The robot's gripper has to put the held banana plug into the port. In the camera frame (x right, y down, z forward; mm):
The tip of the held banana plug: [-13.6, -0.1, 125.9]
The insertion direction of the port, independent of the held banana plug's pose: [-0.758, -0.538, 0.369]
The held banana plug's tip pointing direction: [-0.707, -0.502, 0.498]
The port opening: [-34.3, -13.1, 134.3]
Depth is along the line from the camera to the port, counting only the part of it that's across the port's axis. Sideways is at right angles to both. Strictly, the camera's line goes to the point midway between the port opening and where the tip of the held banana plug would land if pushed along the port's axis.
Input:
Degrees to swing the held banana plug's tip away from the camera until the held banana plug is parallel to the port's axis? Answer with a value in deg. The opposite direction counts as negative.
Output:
-8.2

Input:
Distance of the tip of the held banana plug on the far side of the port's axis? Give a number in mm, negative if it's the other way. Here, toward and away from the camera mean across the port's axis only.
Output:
+1.1

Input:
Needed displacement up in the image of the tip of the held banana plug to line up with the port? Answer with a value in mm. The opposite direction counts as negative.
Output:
-1.5
